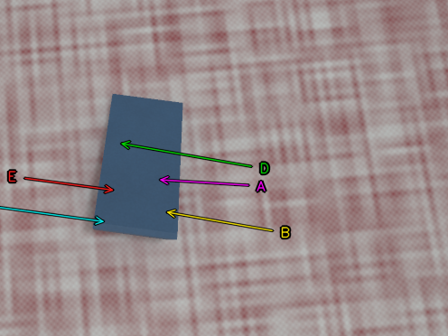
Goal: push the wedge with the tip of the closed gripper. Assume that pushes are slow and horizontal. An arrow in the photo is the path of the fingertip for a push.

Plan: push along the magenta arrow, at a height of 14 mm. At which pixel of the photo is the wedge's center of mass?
(138, 181)

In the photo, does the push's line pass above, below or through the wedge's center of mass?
Through it

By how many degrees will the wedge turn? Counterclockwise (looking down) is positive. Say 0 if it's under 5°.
0
